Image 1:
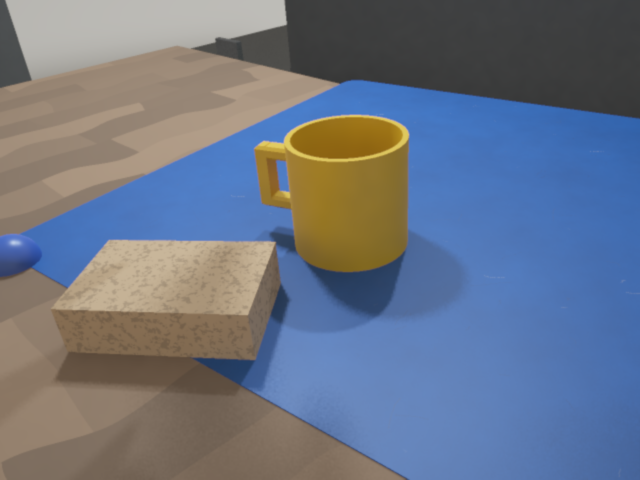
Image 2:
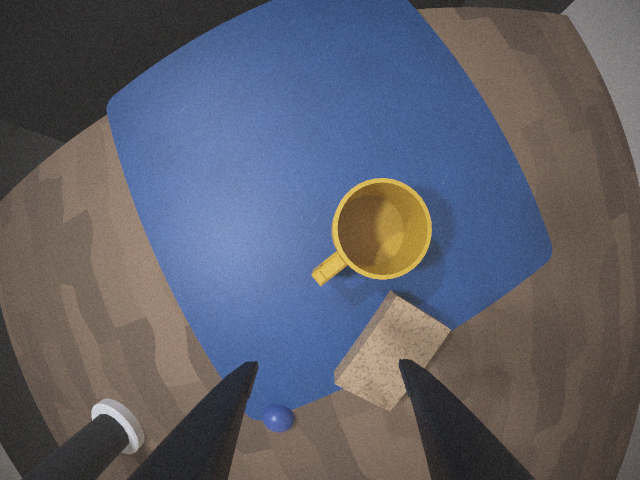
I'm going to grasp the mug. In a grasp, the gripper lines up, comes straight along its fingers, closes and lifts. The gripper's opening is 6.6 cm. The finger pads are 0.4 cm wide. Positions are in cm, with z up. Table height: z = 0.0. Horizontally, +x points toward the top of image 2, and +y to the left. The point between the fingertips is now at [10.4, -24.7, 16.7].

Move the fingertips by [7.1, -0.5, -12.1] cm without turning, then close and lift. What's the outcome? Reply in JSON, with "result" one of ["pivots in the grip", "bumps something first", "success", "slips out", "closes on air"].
{"result": "success"}

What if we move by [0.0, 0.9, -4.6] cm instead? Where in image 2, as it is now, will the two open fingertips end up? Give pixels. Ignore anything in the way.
[261, 333] and [367, 332]

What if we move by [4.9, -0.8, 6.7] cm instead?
[213, 285] and [505, 277]

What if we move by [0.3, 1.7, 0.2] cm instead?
[223, 358] and [364, 360]

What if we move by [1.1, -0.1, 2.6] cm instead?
[245, 365] and [420, 362]
